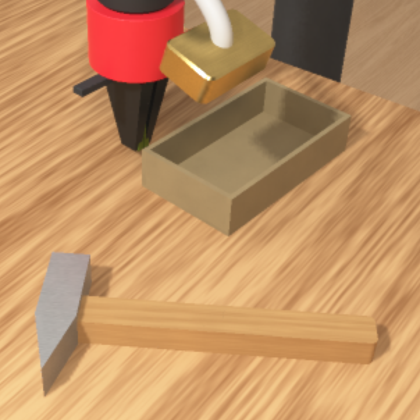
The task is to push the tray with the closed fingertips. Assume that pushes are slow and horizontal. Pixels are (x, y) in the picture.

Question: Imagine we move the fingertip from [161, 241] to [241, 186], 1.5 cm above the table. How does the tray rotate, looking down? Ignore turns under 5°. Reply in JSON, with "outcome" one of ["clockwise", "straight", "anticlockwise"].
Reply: {"outcome": "anticlockwise"}
